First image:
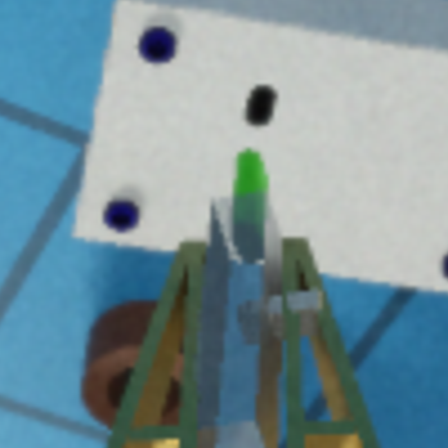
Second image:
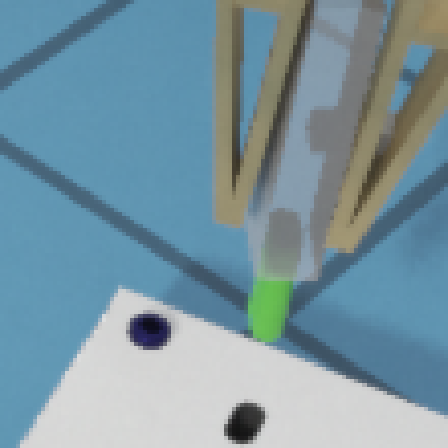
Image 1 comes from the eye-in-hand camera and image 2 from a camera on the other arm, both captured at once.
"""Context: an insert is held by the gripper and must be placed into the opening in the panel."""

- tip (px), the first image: (252, 168)
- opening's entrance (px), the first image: (260, 106)
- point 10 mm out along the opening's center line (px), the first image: (260, 159)
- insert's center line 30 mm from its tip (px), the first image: (239, 366)
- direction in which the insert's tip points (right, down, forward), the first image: [0.01, -0.48, 0.88]
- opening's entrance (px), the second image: (244, 423)
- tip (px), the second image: (264, 322)
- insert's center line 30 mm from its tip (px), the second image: (321, 81)
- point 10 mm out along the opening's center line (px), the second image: (264, 357)
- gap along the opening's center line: 13.4 mm
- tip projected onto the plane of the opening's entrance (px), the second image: (238, 411)
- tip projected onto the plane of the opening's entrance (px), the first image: (253, 96)
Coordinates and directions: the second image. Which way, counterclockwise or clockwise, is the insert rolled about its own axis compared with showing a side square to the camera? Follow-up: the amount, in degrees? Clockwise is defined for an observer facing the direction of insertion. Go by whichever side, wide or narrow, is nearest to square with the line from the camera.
counterclockwise, 14.7°
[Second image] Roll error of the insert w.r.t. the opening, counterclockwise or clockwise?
counterclockwise
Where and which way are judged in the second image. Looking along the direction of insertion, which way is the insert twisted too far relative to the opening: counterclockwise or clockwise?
counterclockwise
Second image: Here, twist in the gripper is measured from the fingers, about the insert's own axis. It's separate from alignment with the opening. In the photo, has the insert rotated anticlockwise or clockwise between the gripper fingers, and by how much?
It has rotated 12.6° anticlockwise between the fingers.
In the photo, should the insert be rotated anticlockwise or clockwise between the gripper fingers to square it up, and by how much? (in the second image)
It should be rotated 12.6° clockwise between the fingers.
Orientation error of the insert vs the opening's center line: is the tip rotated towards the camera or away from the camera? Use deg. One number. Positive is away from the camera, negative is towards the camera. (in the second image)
-1.1
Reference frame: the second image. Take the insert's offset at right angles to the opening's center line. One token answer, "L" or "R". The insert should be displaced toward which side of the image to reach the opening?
R
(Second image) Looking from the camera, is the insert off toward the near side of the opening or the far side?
Far side
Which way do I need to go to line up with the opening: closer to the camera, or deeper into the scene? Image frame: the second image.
Closer to the camera.
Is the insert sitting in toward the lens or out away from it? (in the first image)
in
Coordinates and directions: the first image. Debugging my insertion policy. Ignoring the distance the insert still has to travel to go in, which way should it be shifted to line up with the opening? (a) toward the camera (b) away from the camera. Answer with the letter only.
b
